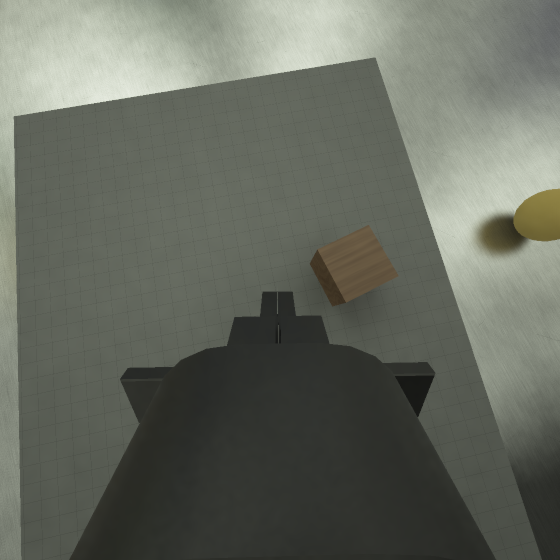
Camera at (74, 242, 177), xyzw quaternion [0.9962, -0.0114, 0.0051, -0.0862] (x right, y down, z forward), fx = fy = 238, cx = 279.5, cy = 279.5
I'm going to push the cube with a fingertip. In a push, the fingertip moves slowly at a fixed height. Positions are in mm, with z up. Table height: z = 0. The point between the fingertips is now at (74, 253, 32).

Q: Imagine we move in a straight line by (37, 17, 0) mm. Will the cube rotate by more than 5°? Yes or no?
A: No

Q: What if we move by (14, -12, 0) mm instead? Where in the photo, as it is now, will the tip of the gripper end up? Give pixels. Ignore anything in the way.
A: (301, 322)
